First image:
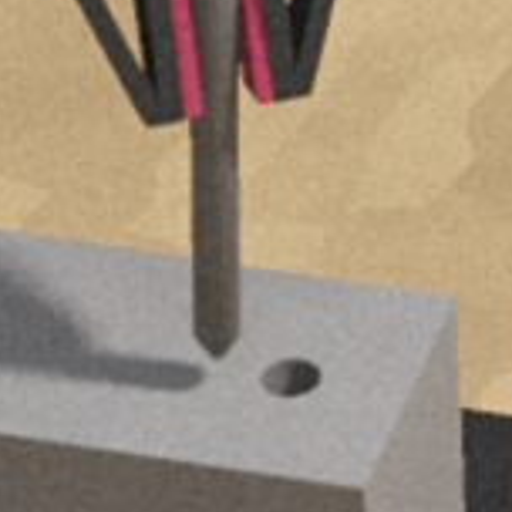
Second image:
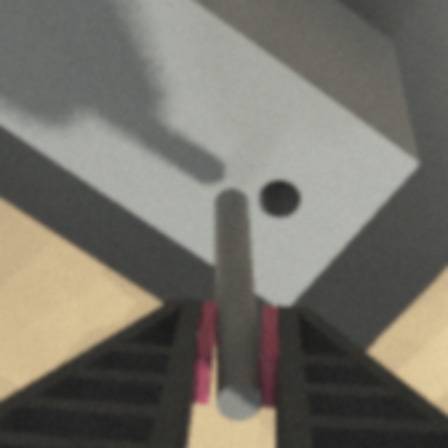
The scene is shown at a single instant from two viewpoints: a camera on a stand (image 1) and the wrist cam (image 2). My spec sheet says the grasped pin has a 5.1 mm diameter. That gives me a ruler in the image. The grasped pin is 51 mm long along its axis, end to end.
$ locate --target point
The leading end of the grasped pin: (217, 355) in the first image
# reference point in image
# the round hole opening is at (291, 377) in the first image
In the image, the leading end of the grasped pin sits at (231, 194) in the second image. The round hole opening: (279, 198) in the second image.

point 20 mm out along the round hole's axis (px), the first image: (281, 229)
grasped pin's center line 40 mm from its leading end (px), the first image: (213, 37)
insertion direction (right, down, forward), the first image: [-0.07, 0.83, 0.55]
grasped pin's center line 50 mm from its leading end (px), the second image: (239, 396)
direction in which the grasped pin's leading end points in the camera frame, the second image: [-0.02, -0.44, 0.90]
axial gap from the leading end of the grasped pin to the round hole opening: 3.5 mm
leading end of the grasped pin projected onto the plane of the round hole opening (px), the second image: (232, 183)
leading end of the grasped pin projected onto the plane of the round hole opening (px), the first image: (219, 381)
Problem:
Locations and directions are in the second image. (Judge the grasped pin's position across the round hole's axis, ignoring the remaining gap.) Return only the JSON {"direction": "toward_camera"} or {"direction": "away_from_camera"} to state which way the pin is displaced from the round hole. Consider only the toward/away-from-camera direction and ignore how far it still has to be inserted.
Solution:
{"direction": "toward_camera"}
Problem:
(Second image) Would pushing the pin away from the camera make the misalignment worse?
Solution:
No
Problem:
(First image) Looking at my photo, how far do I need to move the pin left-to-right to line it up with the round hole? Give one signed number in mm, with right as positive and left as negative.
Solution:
+7.5 mm
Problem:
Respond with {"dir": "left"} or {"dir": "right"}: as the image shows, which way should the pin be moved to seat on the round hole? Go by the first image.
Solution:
{"dir": "right"}
